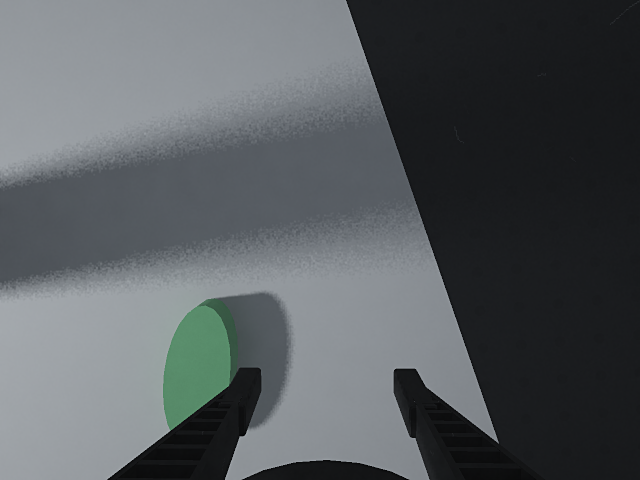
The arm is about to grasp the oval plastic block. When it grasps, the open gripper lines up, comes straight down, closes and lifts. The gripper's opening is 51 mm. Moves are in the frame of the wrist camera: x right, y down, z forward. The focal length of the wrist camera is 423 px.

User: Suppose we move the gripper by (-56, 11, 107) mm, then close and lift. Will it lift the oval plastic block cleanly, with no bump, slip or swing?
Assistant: No
